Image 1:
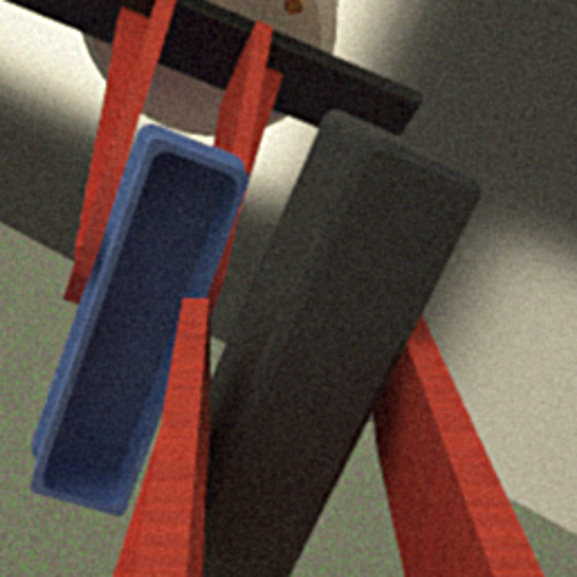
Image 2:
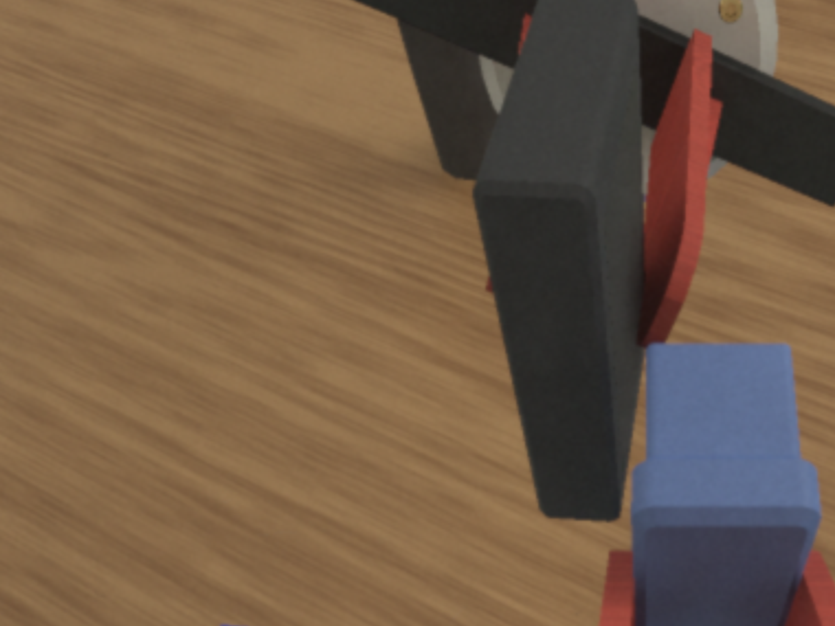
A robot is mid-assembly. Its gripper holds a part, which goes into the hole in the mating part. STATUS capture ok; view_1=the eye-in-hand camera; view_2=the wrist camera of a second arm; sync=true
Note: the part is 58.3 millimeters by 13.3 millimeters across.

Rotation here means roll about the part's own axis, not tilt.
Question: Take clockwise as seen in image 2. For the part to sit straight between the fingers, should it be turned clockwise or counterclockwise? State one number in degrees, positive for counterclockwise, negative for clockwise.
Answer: -22
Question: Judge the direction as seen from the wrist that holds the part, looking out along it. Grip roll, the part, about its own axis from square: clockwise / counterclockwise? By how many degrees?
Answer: clockwise, 22°
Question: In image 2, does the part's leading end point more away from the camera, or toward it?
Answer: toward
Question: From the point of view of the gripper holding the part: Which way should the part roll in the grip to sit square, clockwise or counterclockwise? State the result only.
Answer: counterclockwise
